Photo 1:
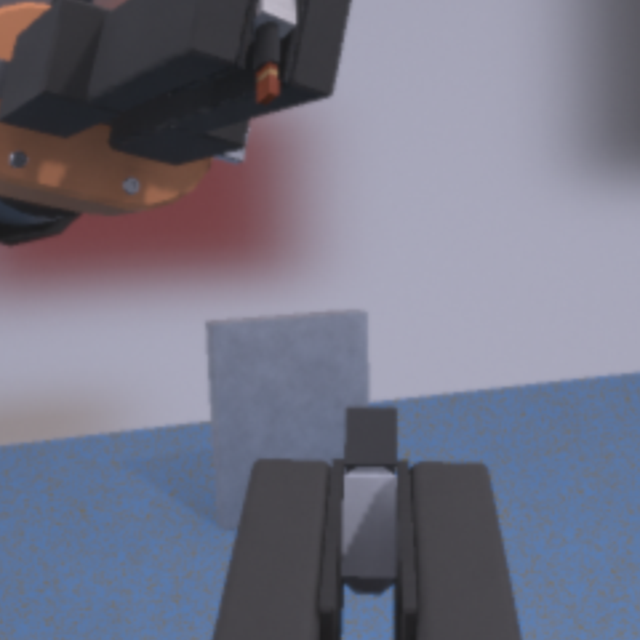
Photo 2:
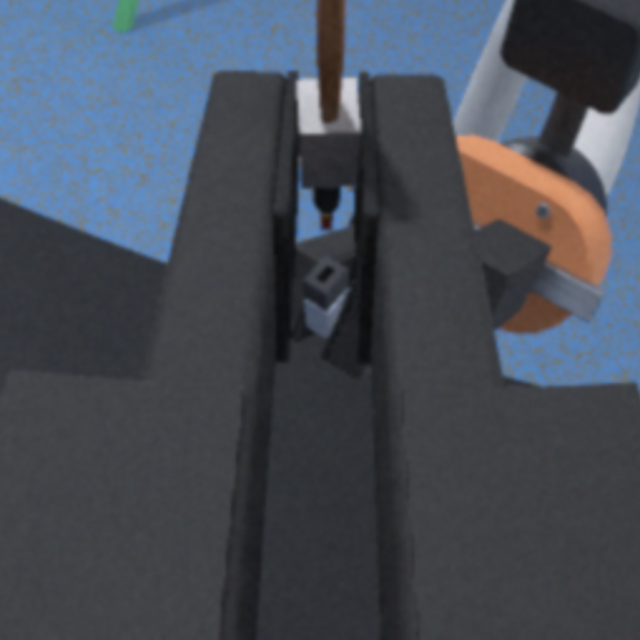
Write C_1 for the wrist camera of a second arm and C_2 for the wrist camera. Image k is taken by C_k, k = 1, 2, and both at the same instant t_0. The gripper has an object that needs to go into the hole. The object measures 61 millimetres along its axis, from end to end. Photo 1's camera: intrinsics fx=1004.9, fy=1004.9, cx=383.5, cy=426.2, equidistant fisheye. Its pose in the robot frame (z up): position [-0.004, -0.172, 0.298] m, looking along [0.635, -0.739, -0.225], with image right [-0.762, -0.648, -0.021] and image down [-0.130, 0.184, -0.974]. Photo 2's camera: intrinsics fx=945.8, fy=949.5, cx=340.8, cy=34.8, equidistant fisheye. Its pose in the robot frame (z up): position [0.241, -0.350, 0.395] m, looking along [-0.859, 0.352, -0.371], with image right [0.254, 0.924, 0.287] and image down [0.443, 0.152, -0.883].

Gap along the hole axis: 64.6 mm
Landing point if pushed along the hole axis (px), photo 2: (337, 393)
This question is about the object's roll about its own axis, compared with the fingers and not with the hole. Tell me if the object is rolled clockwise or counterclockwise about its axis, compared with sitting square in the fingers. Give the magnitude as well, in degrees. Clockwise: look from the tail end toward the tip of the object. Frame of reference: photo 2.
Hard to tell from this view: probably between 23° clockwise and 10° counterclockwise. A closer look or another angle would help.
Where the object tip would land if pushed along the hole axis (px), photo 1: (245, 450)
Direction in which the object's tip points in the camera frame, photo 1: [0.07, 0.95, -0.29]
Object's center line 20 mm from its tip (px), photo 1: (266, 15)
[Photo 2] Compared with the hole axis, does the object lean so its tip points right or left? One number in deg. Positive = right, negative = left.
-2
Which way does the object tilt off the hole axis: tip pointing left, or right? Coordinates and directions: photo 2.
Left
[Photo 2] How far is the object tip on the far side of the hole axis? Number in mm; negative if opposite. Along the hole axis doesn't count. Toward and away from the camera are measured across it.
-29.7
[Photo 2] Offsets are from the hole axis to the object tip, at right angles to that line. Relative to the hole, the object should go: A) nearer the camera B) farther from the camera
B
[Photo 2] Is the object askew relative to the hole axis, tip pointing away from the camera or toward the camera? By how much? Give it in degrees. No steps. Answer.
Away, 5°
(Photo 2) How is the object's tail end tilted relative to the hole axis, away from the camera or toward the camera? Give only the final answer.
Toward
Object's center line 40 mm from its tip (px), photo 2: (329, 52)
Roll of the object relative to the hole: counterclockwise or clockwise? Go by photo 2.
Counterclockwise
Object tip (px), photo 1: (267, 98)
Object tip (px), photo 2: (326, 220)
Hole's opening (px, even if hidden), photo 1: (371, 414)
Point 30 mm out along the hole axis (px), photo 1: (375, 214)
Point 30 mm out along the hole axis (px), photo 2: (320, 196)
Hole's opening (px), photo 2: (325, 274)
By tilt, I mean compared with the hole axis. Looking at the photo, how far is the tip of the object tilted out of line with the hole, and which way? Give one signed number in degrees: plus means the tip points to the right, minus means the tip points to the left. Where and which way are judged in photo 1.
5°
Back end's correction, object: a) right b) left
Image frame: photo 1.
a
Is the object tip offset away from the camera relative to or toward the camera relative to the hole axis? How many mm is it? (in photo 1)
Away, 23.6 mm
